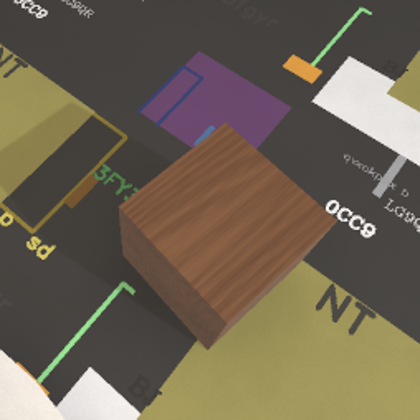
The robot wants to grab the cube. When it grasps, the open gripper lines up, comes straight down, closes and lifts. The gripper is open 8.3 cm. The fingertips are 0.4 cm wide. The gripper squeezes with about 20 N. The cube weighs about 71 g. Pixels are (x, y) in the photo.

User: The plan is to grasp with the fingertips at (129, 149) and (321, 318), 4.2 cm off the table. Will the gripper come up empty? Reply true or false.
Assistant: false
